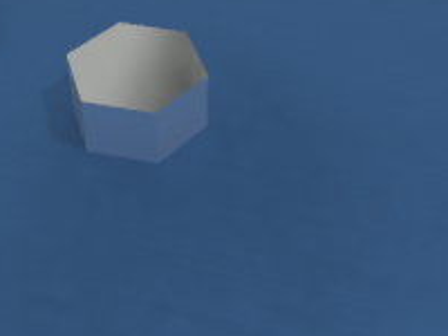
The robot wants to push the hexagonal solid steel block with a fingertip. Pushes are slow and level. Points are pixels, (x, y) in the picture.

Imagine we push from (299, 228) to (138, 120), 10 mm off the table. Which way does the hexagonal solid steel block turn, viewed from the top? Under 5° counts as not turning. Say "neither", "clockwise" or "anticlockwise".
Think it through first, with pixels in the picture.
In the picture, it goes mostly left.
The center of mass is at (137, 90).
The push's line passes below the center of mass.
Pushing left, below the center of mass, turns it clockwise.
Answer: clockwise
